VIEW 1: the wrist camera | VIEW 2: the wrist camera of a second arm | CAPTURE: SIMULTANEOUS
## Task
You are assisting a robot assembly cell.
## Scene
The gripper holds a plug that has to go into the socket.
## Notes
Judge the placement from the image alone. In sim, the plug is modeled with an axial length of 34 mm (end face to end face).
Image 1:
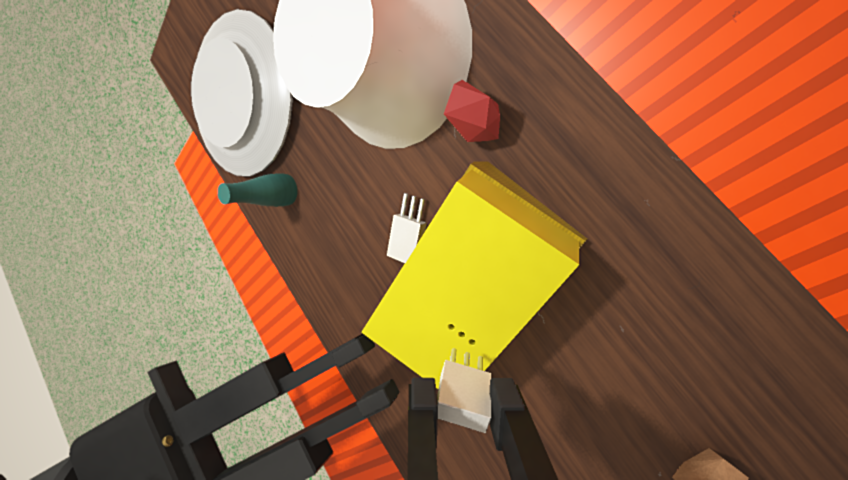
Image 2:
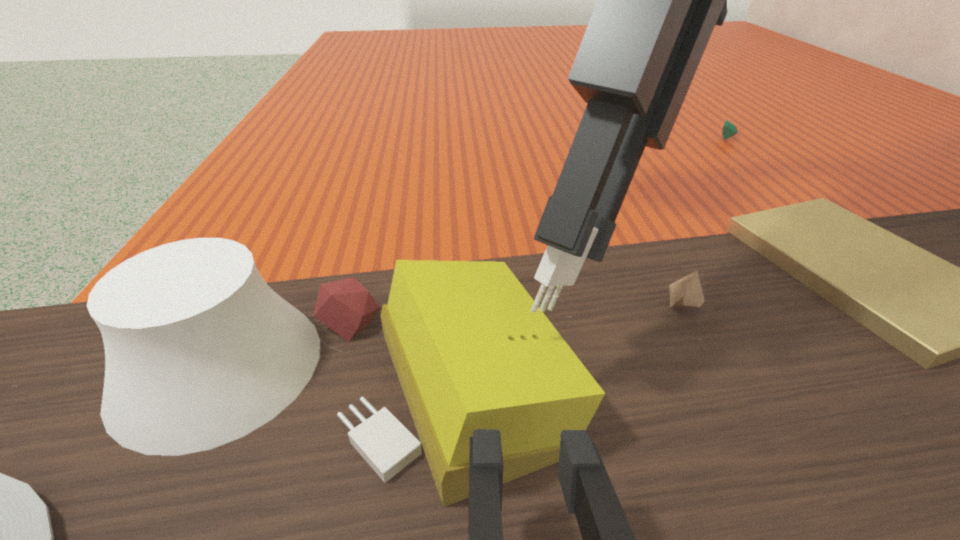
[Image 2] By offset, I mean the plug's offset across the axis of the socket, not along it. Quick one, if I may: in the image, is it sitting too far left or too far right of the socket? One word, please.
right

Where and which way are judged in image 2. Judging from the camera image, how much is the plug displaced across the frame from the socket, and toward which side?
2.3 mm toward the right

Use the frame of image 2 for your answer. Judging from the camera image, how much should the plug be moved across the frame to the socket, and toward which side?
2.3 mm toward the left

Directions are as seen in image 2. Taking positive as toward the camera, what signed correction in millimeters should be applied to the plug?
+4.4 mm

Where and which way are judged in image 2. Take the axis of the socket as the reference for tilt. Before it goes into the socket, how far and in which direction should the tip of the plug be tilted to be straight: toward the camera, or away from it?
11° away from the camera

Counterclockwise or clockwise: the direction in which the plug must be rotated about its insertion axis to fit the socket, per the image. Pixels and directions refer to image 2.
clockwise

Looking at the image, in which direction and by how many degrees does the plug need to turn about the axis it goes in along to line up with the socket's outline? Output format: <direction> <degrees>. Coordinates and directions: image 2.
clockwise 17

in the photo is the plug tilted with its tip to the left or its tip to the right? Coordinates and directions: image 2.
left

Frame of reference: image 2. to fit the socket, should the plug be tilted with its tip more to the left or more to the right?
right

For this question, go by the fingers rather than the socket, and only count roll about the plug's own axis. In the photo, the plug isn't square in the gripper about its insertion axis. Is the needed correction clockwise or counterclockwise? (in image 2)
Counterclockwise

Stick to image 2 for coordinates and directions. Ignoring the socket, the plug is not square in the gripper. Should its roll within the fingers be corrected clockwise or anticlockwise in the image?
Anticlockwise

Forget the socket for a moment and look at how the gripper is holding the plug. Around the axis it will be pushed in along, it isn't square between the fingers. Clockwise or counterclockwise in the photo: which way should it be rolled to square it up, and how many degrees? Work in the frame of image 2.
counterclockwise, 12 degrees
